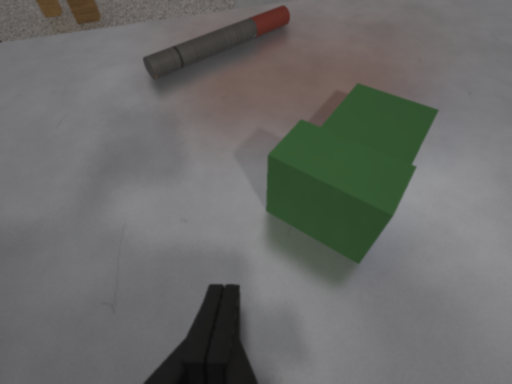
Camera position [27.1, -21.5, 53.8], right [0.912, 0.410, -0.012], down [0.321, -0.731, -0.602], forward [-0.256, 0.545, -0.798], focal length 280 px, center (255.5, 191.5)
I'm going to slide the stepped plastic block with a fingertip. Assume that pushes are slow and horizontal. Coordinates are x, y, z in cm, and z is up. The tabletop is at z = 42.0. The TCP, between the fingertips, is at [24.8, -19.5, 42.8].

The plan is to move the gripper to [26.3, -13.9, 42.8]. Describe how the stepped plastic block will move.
It slides along with almost no turn.

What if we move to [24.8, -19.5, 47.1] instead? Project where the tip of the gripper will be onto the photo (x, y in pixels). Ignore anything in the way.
[207, 264]

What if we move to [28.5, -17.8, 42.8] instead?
[334, 308]

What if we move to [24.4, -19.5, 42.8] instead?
[215, 305]
